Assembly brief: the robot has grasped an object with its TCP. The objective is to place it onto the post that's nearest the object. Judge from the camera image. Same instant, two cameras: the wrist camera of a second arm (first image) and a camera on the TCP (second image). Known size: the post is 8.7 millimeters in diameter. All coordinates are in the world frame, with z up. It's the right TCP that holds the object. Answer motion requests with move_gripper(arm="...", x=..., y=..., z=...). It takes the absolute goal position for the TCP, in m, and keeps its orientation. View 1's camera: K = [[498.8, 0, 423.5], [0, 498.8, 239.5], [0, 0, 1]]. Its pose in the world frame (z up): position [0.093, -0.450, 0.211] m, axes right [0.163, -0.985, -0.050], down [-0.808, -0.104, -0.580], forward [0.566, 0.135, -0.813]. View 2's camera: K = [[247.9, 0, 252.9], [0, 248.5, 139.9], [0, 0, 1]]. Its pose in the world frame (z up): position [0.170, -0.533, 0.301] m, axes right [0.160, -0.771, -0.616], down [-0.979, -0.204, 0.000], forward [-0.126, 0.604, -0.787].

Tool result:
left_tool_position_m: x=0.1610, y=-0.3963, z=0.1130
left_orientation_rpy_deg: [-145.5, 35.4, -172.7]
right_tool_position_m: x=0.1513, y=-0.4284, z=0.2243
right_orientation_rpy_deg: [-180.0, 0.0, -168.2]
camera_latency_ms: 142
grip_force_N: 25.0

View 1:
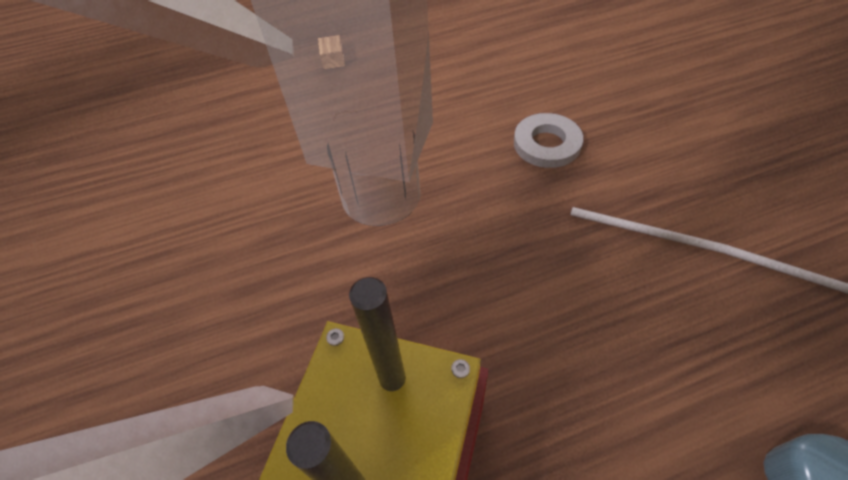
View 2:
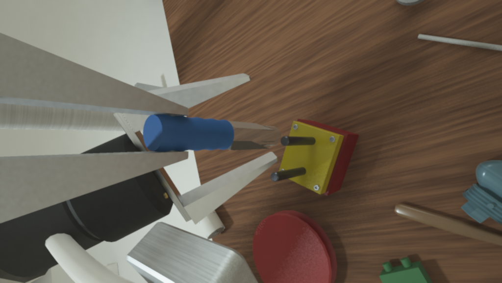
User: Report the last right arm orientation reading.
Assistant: [-180.0, 0.0, -168.2]

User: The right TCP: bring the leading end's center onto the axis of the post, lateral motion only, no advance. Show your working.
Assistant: Now at x=0.1513, y=-0.4284, z=0.2243
Move by x=-0.0053, y=0.0056, z=0.0000
x: 0.1513 - 0.0053 = 0.1460
y: -0.4284 + 0.0056 = -0.4228
z: 0.2243 + 0.0000 = 0.2243
So: move_gripper(arm="right", x=0.1460, y=-0.4228, z=0.2243)

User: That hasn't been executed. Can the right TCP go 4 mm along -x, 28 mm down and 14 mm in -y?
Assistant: move_gripper(arm="right", x=0.1473, y=-0.4424, z=0.1963)
